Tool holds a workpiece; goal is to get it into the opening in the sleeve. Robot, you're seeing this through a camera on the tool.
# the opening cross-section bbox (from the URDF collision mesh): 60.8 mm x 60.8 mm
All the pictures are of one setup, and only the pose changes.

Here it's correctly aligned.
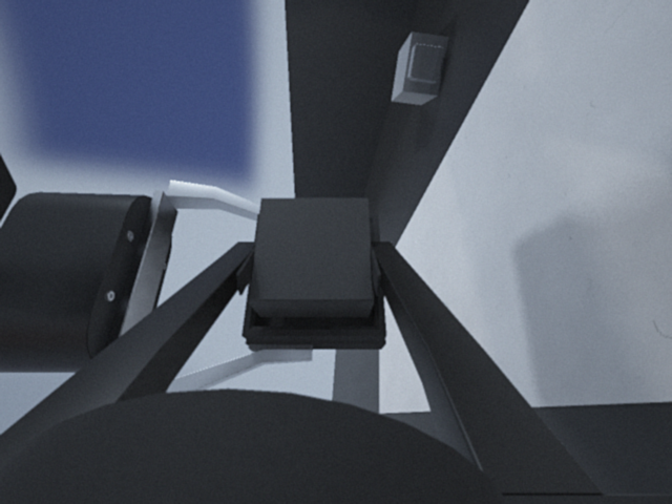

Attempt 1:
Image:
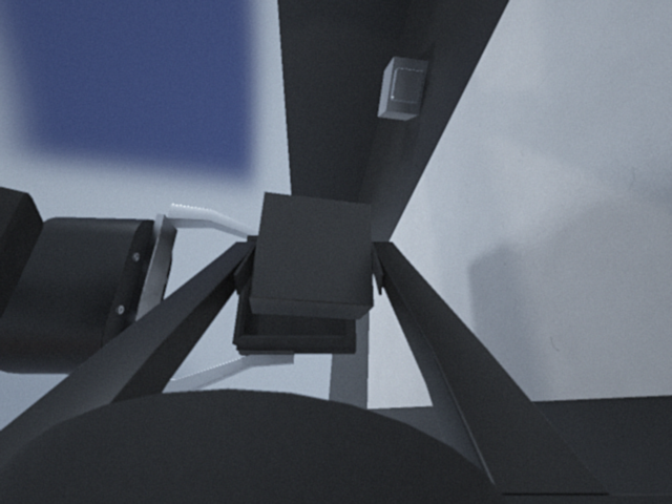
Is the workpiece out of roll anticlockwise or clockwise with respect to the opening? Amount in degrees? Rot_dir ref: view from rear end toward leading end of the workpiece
1° clockwise
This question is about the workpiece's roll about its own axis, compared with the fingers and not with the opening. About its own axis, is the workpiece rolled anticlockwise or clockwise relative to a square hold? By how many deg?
1° clockwise
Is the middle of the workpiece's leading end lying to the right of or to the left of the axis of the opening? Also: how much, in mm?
9.9 mm right

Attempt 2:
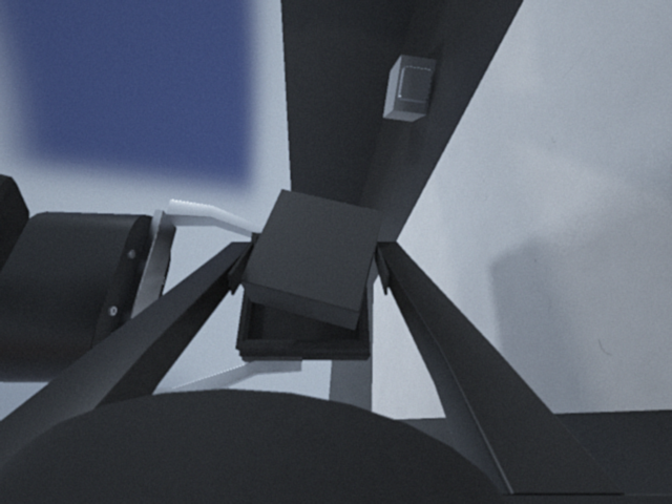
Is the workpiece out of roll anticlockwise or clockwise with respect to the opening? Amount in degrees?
15° clockwise
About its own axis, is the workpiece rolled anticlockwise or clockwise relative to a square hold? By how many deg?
15° clockwise
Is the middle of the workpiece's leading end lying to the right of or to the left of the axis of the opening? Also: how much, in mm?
8.1 mm right
